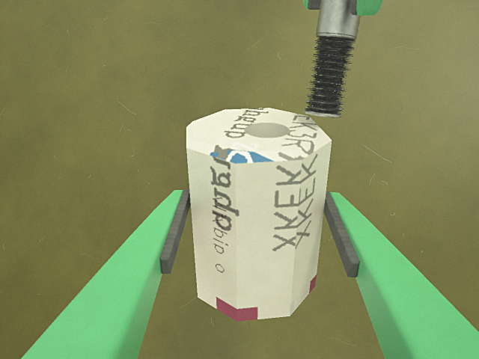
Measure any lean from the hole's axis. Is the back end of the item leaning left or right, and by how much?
Right, 5°
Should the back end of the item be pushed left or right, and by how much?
Left, 5°
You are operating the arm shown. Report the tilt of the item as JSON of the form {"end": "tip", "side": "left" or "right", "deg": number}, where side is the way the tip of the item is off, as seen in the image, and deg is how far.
{"end": "tip", "side": "left", "deg": 5}
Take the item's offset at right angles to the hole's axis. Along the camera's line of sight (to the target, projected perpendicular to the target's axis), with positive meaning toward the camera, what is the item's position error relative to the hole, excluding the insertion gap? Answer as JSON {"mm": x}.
{"mm": -6.7}
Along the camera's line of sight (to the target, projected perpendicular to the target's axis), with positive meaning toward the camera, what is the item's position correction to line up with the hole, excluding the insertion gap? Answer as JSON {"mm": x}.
{"mm": 6.7}
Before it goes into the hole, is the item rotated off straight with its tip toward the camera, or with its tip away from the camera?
It's rotated with its tip toward the camera.
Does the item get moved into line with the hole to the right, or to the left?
left
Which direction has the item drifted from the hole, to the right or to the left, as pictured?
It has drifted to the right.
